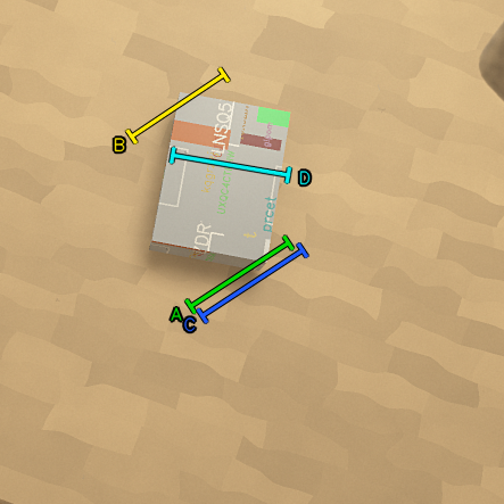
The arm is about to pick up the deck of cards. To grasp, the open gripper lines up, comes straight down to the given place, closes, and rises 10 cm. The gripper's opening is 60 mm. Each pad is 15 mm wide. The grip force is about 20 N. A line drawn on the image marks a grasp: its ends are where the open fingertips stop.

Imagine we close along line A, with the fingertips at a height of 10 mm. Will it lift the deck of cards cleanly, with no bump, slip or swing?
No
